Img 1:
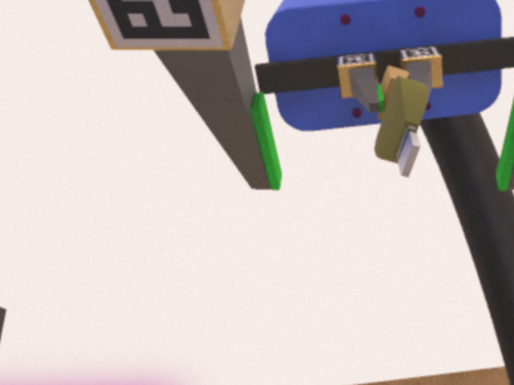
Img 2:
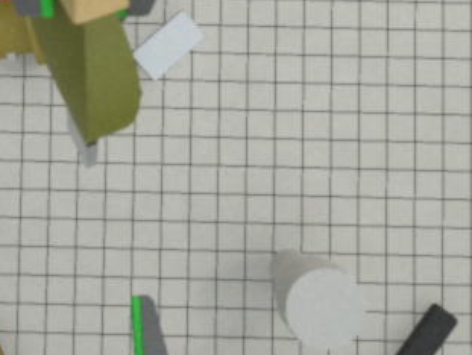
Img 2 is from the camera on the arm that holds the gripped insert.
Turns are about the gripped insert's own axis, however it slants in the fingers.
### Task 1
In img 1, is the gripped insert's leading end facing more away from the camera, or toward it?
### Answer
toward

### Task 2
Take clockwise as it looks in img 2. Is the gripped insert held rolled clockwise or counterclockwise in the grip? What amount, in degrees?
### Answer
24 degrees counterclockwise
